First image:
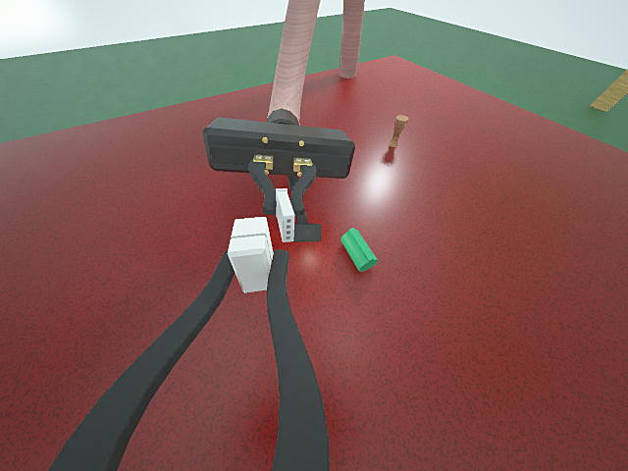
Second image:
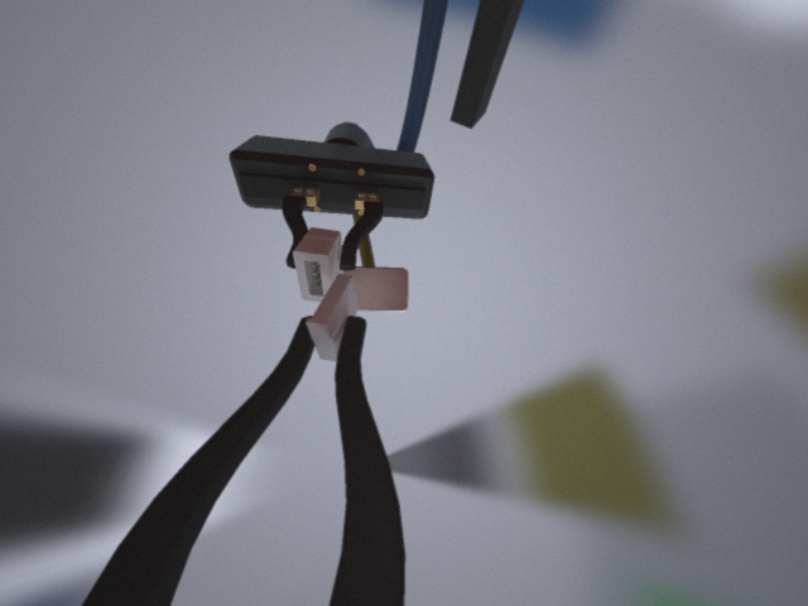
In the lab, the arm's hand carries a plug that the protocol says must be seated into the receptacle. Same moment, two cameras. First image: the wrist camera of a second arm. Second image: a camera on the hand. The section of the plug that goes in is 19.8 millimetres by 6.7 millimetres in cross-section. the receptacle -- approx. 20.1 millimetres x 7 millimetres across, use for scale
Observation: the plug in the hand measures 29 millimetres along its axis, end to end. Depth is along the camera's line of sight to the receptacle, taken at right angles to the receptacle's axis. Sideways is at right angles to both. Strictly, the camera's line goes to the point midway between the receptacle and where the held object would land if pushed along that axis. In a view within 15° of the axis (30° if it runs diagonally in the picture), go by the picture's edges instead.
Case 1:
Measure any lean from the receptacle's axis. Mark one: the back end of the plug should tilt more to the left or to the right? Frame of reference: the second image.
right
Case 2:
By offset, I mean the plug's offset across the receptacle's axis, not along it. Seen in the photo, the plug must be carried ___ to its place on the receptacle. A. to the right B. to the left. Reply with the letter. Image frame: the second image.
B
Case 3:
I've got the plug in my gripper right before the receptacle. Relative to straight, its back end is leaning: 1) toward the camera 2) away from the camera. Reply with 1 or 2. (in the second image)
2
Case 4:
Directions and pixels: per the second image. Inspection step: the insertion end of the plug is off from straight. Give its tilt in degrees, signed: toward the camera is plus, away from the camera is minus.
3°
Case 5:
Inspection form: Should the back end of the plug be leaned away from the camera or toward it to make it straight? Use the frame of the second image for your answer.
The back end should be leaned 3° toward the camera.
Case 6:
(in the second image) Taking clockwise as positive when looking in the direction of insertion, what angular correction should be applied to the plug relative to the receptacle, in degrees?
7°
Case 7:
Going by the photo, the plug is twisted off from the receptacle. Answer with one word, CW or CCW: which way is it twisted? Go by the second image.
CCW
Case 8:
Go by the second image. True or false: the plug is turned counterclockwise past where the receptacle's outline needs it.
True
